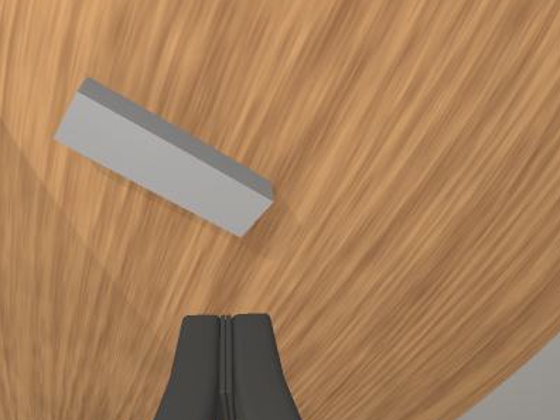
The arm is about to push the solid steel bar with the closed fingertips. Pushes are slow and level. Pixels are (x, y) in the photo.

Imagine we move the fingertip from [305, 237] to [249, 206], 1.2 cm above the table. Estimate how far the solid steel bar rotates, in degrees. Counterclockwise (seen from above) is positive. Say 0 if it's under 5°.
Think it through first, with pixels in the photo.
In the photo, it goes mostly left.
The center of mass is at [166, 160].
The push's line passes through the center of mass.
Pushing left, through the center of mass, slides it with almost no turn.
Answer: 0
